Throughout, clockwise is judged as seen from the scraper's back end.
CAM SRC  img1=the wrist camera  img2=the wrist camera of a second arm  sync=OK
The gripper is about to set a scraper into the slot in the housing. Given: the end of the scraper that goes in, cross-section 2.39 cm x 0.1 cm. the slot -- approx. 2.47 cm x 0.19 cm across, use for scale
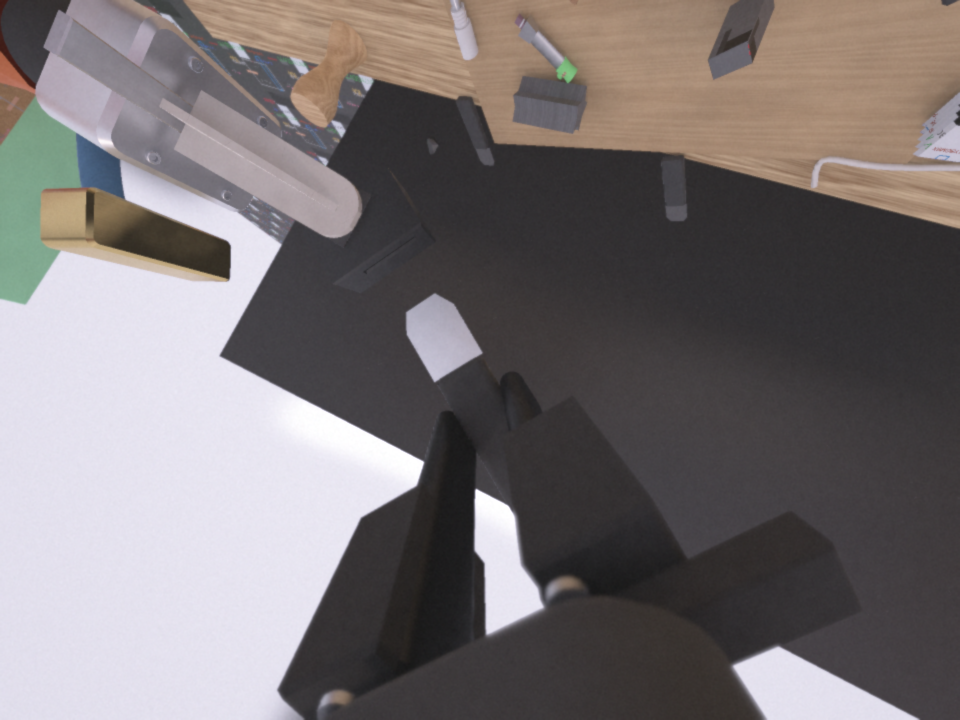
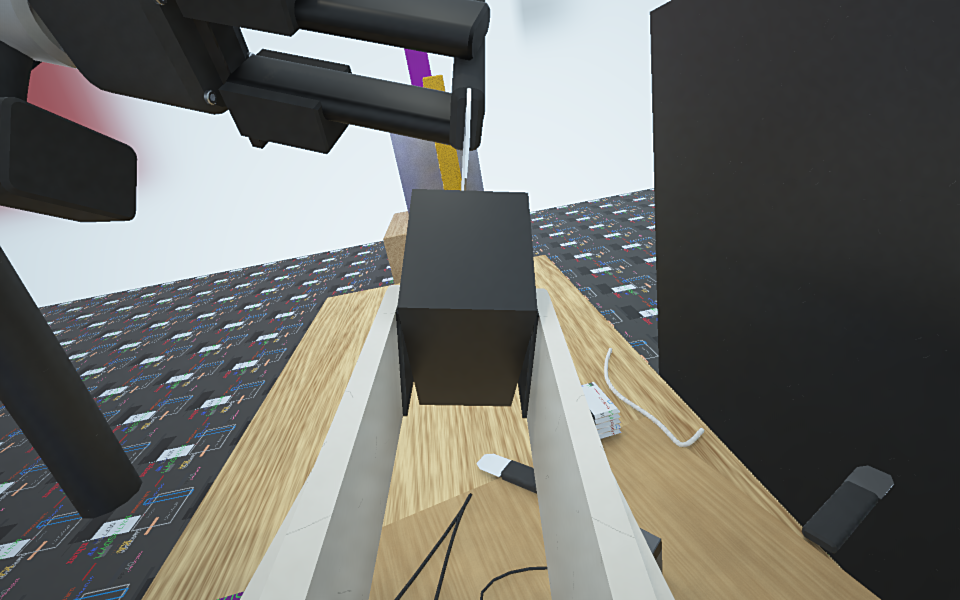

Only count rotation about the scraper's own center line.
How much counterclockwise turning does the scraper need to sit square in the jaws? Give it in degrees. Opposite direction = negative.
-3.0
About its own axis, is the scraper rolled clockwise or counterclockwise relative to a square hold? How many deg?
3.0° counterclockwise
